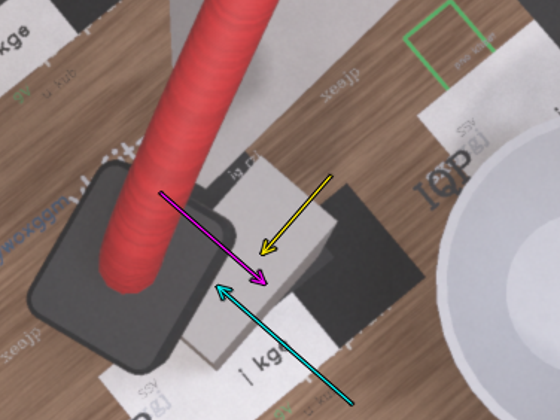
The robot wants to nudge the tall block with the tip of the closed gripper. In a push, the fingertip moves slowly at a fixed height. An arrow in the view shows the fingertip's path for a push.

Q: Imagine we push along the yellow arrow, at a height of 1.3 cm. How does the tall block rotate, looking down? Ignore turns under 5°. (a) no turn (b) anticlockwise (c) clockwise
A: a
